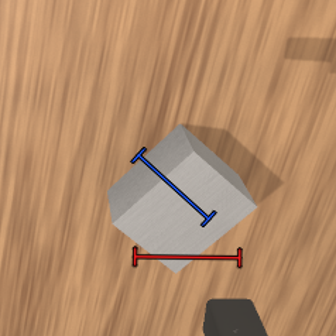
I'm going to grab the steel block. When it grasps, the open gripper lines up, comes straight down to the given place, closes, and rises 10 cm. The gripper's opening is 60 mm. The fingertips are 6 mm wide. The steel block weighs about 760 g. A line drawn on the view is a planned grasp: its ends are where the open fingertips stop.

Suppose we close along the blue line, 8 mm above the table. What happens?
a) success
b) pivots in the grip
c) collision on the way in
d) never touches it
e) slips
a
